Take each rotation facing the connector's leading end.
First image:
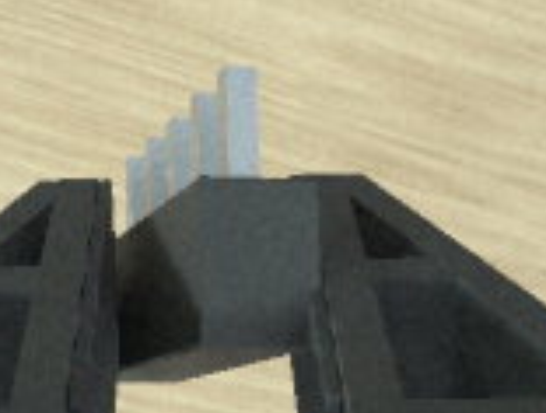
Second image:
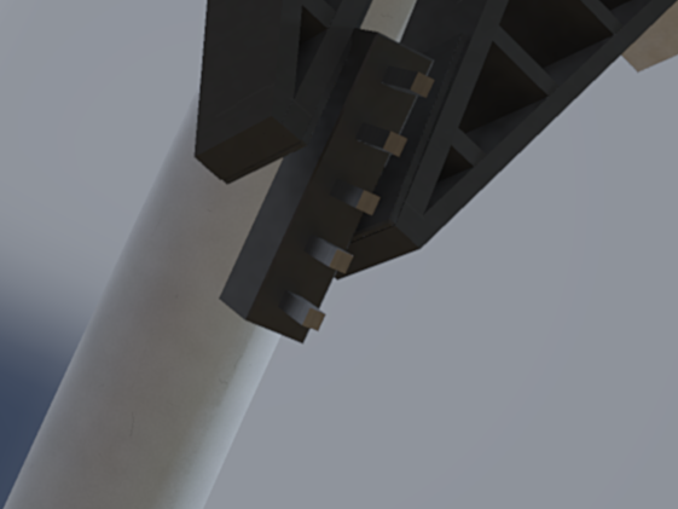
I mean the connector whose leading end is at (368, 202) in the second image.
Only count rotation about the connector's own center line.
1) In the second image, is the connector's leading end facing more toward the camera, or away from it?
Toward
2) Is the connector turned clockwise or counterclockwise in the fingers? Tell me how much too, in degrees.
Counterclockwise, 16°
